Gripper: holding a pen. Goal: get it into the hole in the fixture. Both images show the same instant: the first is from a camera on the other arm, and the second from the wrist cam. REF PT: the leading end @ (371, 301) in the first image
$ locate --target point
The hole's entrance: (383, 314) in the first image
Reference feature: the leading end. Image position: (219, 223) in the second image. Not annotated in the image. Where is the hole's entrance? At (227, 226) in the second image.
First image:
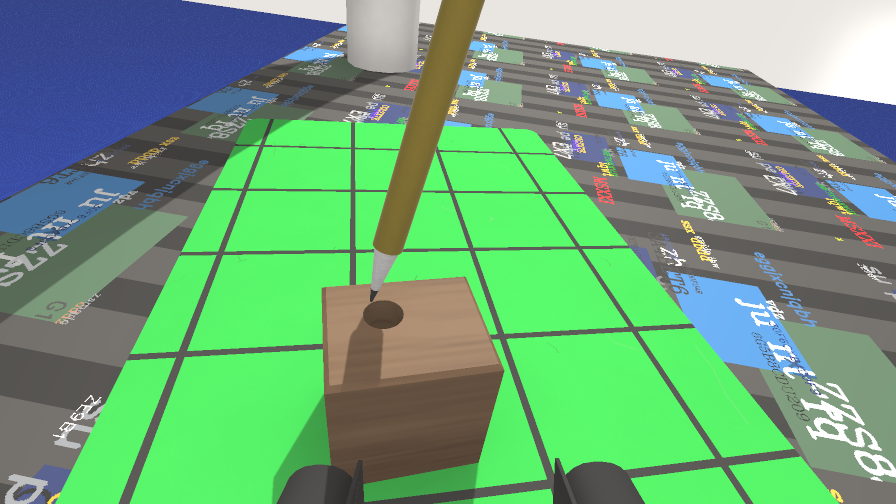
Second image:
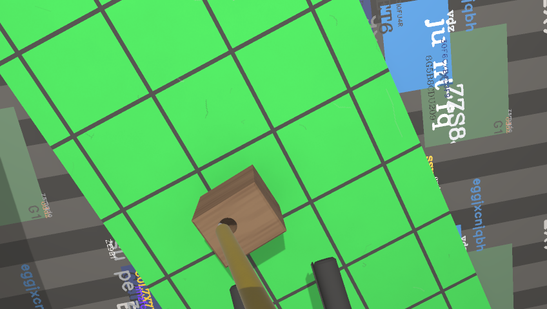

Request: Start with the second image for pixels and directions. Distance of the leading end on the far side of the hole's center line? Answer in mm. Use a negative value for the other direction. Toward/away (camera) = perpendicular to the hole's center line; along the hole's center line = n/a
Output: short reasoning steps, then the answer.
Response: The second image: leading end at (219, 223), hole at (227, 226)
The first image: leading end at (371, 301), hole at (383, 314)
Let g be the gap along the axis, d the offset away from the second image's camera, and s the offset to the right in the second image
s ≈ -4.7 mm
In the second image it looks -1.3 mm out along the axis: 0.4 g + 0.92 d + 0.03 s = -1.3
In the first image it looks 3.3 mm out along the axis: 0.71 g - 0.6 d - 0.38 s = 3.3
Solving: g = 0.8 mm, d = -1.6 mm
=> -1.6

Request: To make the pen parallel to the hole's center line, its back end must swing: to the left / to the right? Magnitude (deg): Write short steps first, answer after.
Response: Leading end at (219, 223)
50 mm back along its center line: (232, 251)
If it were straight, that would be at (211, 272)
The difference has a component of 19.0 px to the right
At about 2.54 px/mm, that's 19.0 / 2.54 = 7.5 mm
Its back end leans asin(7.5 / 50) = 9° that way, so its leading end points to the left
=> 9° left

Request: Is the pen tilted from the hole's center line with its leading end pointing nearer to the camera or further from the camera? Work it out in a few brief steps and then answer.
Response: Leading end at (219, 223)
50 mm back along its center line: (232, 251)
If it were straight, that would be at (211, 272)
The difference has a component of 21.3 px nearer to the camera
At about 2.32 px/mm, that's 21.3 / 2.32 = 9.2 mm
Its back end leans asin(9.2 / 50) = 11° that way, so its leading end points further from the camera
=> further

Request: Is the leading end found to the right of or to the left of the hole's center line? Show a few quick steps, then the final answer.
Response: Leading end at (219, 223), hole at (227, 226)
Gap along the axis ≈ 0.7 mm
Pushed straight in, it lands at (219, 222)
Its miss has a component of 8.9 px to the left
Scale that way ≈ 1.88 px/mm
Offset = 8.9 / 1.88 = 4.7 mm
=> left
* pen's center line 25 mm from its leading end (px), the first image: (397, 216)
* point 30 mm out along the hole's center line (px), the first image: (386, 210)
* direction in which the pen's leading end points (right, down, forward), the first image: [-0.32, 0.82, 0.48]
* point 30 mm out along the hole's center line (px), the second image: (225, 252)
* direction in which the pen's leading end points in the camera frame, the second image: [-0.26, -0.04, 0.97]
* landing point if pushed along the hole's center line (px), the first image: (371, 303)

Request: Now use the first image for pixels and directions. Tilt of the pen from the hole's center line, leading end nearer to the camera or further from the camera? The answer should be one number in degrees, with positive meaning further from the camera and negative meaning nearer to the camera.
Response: -4

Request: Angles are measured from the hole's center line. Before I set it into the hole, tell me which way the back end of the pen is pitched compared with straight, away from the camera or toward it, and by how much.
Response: Away from the camera by 4°
